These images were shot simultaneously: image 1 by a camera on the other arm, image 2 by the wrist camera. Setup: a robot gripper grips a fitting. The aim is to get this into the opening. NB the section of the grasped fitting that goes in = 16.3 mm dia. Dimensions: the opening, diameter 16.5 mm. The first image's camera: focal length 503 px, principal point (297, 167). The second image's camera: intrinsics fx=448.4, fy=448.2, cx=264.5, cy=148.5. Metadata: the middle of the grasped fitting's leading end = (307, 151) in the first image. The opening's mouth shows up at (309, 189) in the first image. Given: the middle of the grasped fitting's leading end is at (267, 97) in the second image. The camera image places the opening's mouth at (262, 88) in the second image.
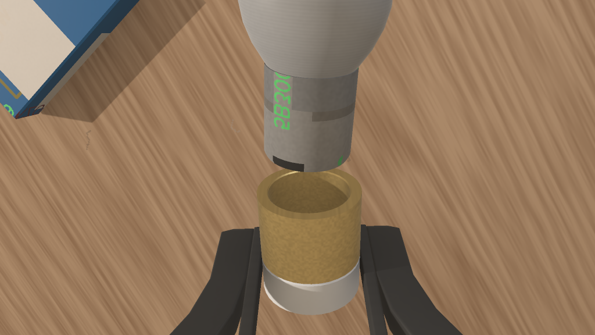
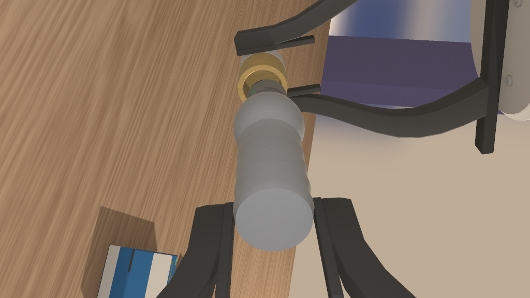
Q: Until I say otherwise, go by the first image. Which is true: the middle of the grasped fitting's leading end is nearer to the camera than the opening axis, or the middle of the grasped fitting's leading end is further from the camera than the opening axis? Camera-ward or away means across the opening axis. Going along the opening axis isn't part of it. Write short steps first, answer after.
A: The first image: tip at (307, 151), opening at (309, 189)
The second image: tip at (267, 97), opening at (262, 88)
Let g be the gap along the axis, d the offset away from the first image's camera, and s the offset to the right in the first image
s ≈ -0.2 mm
In the first image it looks 7.2 mm out along the axis: 0.86 g + 0.51 d = 7.2
In the second image it looks 1.8 mm across the axis (right is positive): -0.99 d - 0.17 s = 1.8
Solving: g = 9.4 mm, d = -1.8 mm
Answer: Nearer
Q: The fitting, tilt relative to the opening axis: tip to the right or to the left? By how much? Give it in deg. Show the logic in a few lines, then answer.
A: Tip at (307, 151)
20 mm back along its center line: (312, 47)
If it were straight, that would be at (304, 46)
The difference has a component of 8.1 px to the right
At about 5.89 px/mm, that's 8.1 / 5.89 = 1.4 mm
Its rear end leans asin(1.4 / 20) = 4° that way, so its tip points to the left
Answer: Left, 4°
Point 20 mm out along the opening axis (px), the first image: (306, 95)
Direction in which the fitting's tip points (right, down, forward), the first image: [-0.04, 0.87, 0.49]
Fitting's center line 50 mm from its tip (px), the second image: (270, 156)
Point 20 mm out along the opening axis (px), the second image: (262, 109)
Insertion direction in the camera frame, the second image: [-0.01, -0.52, 0.85]
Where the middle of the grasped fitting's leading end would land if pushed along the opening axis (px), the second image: (266, 88)
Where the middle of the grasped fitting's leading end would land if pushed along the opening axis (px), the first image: (308, 194)
